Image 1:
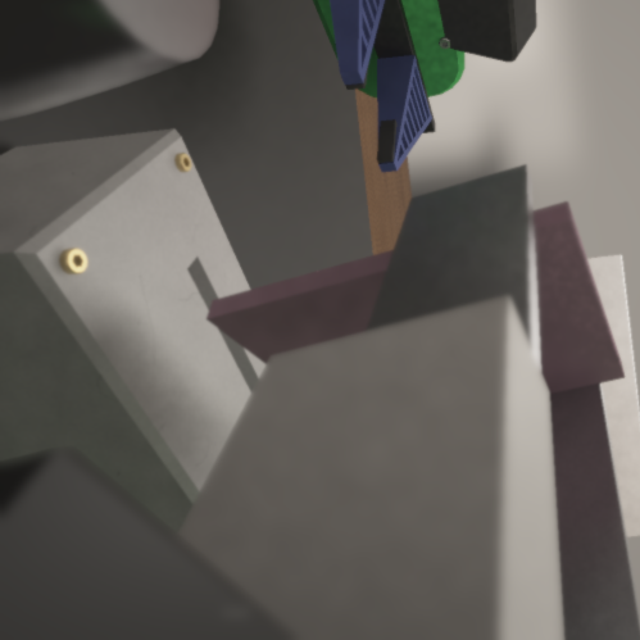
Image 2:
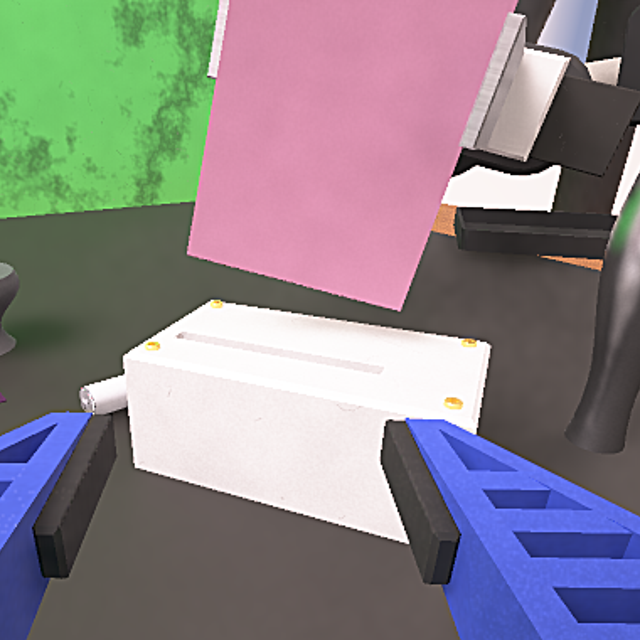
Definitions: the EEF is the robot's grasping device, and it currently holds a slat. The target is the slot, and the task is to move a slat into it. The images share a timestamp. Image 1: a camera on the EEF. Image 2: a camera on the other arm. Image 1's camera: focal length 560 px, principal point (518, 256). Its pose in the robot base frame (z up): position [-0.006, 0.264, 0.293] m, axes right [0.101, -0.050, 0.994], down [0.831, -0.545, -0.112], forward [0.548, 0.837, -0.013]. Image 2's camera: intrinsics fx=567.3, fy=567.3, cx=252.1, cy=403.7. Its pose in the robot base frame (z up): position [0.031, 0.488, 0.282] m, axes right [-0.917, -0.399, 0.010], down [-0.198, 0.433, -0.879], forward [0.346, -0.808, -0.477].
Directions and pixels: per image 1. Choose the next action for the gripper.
Swing the slat's back end 6.9° toward the bottom of the picture and 10.2° further from the camera, pivoting on its leading end. Turn it 15.8° clockwise, as seen from its back end. Move the slat 5 mm toward the top of the picture and 8 mm further from the camera. Then push it straight in.
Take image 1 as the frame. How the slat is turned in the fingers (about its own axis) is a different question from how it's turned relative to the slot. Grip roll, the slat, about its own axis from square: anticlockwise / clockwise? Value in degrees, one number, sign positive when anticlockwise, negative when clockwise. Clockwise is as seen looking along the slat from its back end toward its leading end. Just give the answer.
+15.8
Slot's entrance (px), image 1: (242, 361)
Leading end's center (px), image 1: (297, 378)
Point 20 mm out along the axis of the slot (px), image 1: (327, 352)
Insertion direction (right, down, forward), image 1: [-0.99, 0.11, 0.01]
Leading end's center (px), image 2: (293, 280)
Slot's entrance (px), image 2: (273, 351)
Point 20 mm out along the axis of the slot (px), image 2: (275, 274)
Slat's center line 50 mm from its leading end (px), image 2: (354, 56)
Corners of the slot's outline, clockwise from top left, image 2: (172, 337), (182, 331), (384, 366), (380, 374)
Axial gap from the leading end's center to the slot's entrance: 16 mm
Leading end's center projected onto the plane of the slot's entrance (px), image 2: (291, 339)
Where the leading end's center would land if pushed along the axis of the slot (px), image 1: (224, 386)
